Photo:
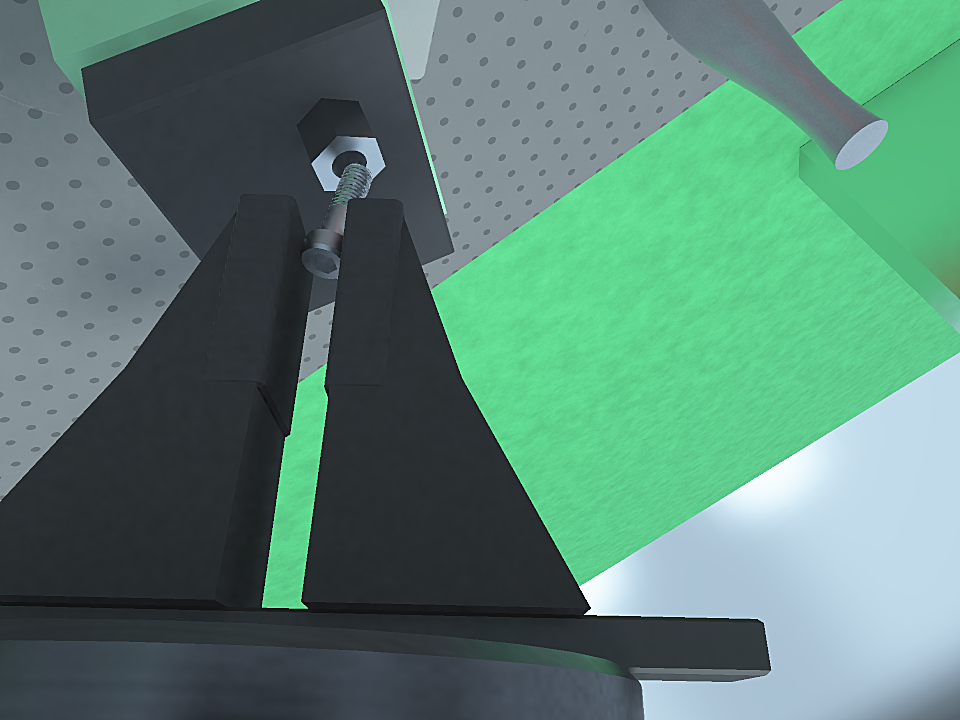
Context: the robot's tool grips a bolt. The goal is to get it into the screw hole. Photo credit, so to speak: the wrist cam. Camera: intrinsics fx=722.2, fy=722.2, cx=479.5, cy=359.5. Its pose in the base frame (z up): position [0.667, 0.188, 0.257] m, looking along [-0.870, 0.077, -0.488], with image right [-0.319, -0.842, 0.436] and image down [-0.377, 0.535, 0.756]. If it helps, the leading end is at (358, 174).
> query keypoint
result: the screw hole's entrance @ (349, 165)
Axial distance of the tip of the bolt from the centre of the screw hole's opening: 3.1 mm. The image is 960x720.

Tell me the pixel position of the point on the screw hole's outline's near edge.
(343, 152)
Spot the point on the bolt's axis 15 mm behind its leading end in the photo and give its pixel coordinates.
(333, 238)
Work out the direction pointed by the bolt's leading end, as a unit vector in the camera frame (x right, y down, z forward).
[0.17, -0.81, 0.56]
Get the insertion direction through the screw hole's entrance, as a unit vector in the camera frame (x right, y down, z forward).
[-0.37, -0.79, 0.49]
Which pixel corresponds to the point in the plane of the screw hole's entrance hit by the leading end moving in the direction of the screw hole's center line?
(353, 162)
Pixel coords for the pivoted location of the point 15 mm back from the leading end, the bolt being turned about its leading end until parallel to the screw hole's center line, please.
(385, 237)
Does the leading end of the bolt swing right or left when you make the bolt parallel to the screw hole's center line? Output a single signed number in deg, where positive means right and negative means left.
-30
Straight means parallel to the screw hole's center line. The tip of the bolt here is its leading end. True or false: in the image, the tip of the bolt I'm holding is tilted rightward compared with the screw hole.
True
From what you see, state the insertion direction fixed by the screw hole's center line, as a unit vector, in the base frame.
[-0.02, -0.08, -1.00]
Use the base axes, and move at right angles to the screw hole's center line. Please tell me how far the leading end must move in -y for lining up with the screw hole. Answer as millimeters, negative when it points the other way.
-0.9
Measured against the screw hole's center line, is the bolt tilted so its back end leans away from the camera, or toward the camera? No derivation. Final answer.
toward
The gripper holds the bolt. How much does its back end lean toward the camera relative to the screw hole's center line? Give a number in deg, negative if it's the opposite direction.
9
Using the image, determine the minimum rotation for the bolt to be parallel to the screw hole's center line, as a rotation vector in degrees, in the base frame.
[28, -14, 1]
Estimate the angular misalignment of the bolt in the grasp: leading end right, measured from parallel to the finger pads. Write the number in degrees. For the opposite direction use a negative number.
9
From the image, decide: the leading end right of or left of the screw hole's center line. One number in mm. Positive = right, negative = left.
0.8
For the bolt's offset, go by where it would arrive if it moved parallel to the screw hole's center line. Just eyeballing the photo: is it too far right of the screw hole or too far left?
It's too far right.
